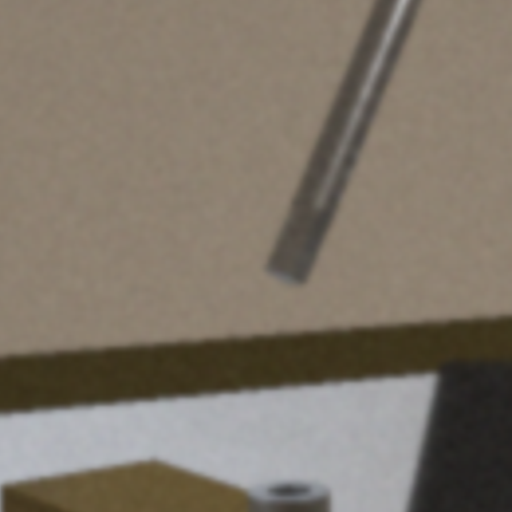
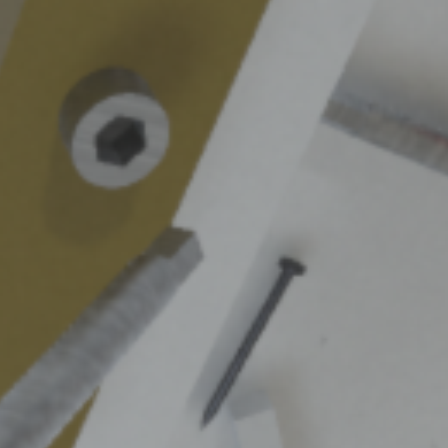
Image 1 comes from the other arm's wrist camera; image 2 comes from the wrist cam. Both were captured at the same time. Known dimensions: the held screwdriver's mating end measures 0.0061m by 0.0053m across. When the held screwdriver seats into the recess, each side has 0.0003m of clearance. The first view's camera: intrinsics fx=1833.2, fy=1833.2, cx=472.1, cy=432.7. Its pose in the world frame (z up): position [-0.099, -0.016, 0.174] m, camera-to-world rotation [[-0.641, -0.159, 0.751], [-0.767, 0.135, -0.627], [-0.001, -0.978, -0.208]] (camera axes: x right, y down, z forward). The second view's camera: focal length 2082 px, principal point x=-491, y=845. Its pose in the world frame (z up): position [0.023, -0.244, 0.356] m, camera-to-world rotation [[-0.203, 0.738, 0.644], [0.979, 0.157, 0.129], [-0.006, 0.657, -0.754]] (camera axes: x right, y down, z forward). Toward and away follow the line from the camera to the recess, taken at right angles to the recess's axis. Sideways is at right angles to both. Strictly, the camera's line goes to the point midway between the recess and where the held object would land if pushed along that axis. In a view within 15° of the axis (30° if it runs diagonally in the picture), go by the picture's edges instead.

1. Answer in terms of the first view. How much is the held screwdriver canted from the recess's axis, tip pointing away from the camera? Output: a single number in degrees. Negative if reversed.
-21

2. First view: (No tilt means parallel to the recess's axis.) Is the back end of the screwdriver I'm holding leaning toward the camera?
No.

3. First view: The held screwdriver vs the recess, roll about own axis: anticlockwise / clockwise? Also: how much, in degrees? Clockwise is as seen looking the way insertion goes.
12° anticlockwise

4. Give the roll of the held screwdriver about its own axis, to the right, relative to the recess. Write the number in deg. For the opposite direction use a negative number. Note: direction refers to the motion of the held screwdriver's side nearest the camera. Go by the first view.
12

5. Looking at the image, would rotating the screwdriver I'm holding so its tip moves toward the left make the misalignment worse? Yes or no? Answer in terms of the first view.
Yes

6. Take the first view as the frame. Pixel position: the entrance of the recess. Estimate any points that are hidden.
x=288, y=490

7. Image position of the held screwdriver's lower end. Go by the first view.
x=284, y=278

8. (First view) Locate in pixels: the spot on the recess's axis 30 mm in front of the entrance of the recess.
x=284, y=274

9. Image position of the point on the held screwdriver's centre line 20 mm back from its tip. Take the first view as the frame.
x=338, y=146

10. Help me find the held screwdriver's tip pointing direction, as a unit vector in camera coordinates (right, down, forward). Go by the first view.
[-0.35, 0.92, -0.18]

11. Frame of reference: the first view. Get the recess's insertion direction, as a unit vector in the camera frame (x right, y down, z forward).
[0.00, 0.98, 0.21]

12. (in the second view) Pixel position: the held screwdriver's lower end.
x=177, y=250

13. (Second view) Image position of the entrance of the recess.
x=120, y=141

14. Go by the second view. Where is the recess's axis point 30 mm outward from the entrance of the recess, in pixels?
x=180, y=252

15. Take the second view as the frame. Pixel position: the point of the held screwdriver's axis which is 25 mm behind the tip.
x=103, y=333

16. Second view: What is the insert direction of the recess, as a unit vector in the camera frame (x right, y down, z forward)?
[0.01, -0.66, 0.75]

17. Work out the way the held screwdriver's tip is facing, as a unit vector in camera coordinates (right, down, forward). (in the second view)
[0.51, -0.53, 0.68]

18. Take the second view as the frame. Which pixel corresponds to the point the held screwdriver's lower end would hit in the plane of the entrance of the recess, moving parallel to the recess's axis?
x=119, y=141

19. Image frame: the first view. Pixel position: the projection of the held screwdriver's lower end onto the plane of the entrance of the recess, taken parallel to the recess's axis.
x=289, y=490

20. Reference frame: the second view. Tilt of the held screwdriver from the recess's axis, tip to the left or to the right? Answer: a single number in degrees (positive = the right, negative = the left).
23
